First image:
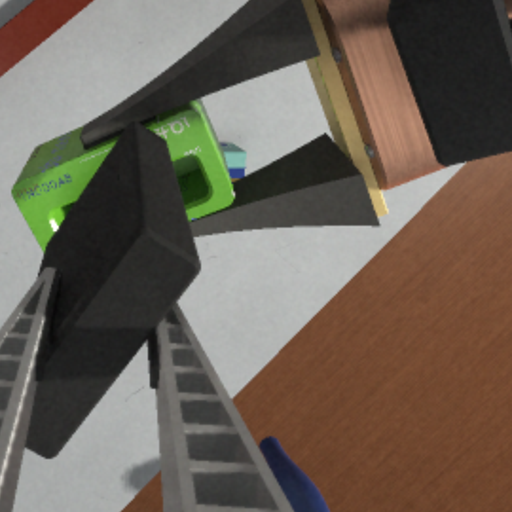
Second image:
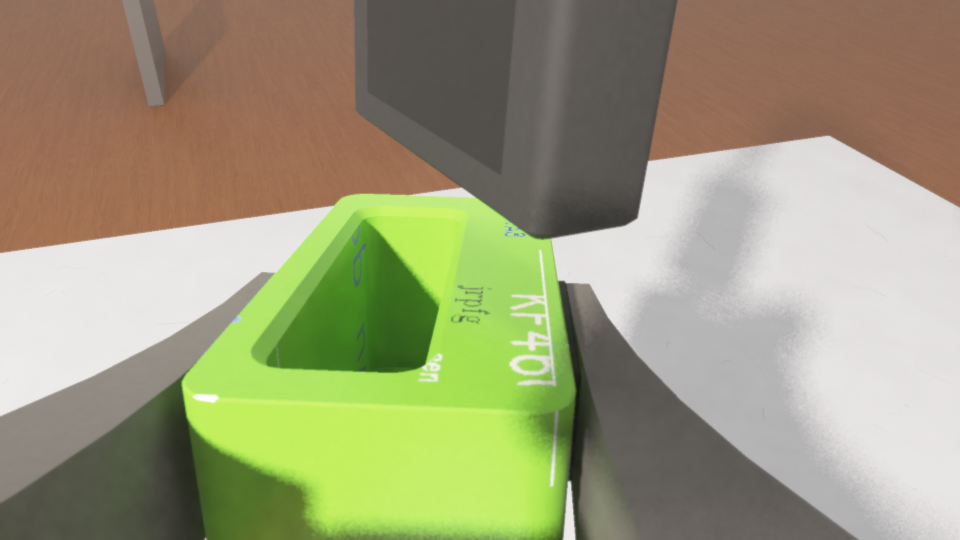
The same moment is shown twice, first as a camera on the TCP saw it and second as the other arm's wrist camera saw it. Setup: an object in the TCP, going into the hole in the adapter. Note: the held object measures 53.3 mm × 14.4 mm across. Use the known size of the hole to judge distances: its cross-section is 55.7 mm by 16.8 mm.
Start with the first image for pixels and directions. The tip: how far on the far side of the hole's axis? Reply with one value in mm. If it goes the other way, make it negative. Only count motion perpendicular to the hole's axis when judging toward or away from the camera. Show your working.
The first image: tip at [104, 196], hole at [129, 204]
The second image: tip at [471, 160], hole at [385, 265]
Let g be the gap along the axis, d the offset away from the first image's camera, and s the offset to the right in the first image
s ≈ -8.6 mm
In the first image it looks -1.8 mm out along the axis: 0.4 g + 0.92 d + 0.04 s = -1.8
In the second image it looks 13.7 mm out along the axis: 0.93 g + 0.25 d - 0.26 s = 13.7
Solving: g = 14.4 mm, d = -7.9 mm
=> -7.9

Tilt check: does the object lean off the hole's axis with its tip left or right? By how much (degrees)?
3 degrees left

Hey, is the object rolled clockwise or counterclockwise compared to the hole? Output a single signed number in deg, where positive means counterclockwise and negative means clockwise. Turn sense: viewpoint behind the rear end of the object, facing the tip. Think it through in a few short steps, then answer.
Across its tip, its midline runs from [89, 186] to [120, 206]
Matched to the hole, that would run from [96, 179] to [112, 212]
So it's rolled about 32° counterclockwise
=> 32

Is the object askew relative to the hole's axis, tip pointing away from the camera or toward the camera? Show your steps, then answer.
Tip at [104, 196]
50 mm back along its center line: [100, 255]
If it were straight, that would be at [89, 270]
The difference has a component of 15.7 px toward the camera
At about 3.38 px/mm, that's 15.7 / 3.38 = 4.6 mm
Its rear end leans asin(4.6 / 50) = 5° that way, so its tip points away from the camera
=> away

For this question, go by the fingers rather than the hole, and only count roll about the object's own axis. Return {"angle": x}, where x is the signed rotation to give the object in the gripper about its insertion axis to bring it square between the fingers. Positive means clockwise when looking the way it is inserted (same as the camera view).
{"angle": -30}

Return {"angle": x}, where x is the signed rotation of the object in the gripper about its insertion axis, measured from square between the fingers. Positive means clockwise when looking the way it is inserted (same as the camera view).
{"angle": 30}
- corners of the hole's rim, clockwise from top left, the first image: [49, 213], [193, 154], [212, 196], [69, 251]
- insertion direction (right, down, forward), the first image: [0.10, -0.40, 0.91]
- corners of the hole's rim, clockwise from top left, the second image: [365, 207], [461, 210], [421, 367], [255, 360]
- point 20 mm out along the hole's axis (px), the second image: [381, 118]
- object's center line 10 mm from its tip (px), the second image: [475, 84]
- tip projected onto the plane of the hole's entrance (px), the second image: [469, 261]
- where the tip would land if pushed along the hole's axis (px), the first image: [108, 180]

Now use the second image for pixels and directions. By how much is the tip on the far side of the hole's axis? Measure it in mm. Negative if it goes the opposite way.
1.4

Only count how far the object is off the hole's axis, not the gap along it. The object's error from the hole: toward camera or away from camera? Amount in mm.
Away from camera, 1.4 mm.

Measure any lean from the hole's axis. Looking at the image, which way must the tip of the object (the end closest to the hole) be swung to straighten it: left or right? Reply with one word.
right

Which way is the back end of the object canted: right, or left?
It's canted right.
